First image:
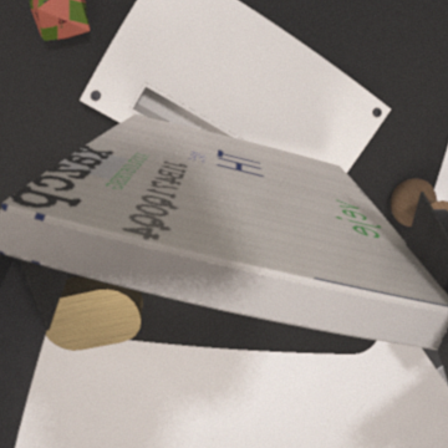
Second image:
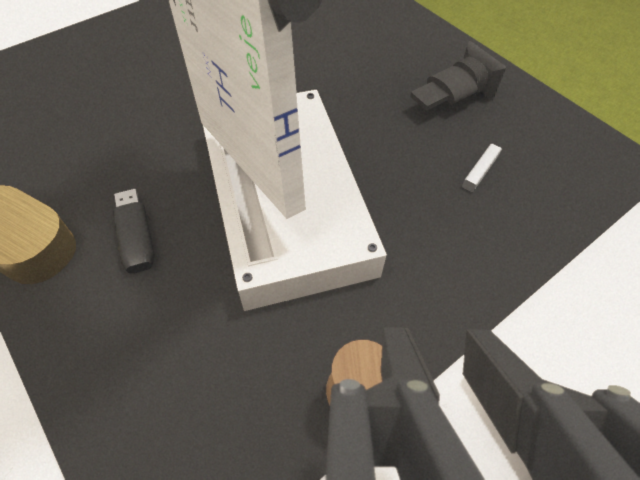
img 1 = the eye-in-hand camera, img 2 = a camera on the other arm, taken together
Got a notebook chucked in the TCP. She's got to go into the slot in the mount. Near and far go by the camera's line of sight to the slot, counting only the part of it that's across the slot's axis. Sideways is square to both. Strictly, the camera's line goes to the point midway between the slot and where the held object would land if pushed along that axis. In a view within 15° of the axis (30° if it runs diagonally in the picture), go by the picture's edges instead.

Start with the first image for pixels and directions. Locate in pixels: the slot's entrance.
[225, 147]
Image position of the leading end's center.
[235, 150]
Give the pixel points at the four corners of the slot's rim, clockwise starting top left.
[145, 86], [310, 184], [296, 204], [132, 109]
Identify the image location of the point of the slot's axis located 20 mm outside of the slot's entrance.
[230, 160]
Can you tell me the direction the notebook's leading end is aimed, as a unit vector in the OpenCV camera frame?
[0.00, -0.34, 0.94]
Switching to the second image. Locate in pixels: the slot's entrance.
[244, 188]
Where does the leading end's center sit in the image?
[249, 163]
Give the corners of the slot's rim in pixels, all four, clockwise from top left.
[219, 132], [239, 128], [274, 256], [250, 262]
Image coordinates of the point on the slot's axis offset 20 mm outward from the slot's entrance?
[239, 163]
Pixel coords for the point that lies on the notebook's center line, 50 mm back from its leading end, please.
[231, 72]
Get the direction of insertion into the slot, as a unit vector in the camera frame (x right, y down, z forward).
[-0.02, 0.55, 0.84]
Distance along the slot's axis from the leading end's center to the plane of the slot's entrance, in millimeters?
18.1 mm
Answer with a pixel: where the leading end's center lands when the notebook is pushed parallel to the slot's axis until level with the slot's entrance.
[252, 186]
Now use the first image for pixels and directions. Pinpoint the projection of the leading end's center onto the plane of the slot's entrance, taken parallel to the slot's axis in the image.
[230, 139]
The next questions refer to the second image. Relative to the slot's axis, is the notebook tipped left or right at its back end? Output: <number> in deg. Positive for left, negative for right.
+1
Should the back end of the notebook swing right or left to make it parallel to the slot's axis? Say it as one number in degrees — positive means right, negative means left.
+1
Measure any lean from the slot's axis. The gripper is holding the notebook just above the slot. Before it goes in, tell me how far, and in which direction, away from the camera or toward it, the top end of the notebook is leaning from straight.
8 degrees, away from the camera
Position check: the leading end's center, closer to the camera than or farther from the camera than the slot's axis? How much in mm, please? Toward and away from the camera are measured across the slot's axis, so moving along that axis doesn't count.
farther, 0.3 mm
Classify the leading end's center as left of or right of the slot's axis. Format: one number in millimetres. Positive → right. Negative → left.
+4.5
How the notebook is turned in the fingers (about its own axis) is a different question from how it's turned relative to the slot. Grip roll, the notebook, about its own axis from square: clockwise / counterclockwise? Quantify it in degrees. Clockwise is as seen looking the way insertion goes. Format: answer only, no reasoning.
clockwise, 14°
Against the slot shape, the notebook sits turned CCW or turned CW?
CCW
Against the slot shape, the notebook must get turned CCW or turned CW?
CW
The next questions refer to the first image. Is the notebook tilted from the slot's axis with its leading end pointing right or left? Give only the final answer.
right
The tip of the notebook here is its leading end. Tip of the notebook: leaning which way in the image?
Right
